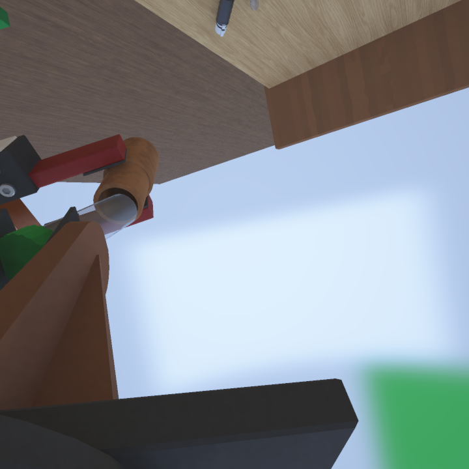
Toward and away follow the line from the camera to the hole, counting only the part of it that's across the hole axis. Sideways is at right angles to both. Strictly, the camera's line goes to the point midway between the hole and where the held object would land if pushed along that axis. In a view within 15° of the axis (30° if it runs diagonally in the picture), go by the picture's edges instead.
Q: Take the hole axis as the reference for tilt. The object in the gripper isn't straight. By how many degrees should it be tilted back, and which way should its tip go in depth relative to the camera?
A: 4°, tip toward the camera
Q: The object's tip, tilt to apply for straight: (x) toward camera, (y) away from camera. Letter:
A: x
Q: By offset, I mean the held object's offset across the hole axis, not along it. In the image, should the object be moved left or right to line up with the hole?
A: Left
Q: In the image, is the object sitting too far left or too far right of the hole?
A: Right
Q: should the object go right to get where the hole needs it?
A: no
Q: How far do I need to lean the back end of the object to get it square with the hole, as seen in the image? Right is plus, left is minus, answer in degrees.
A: 21°
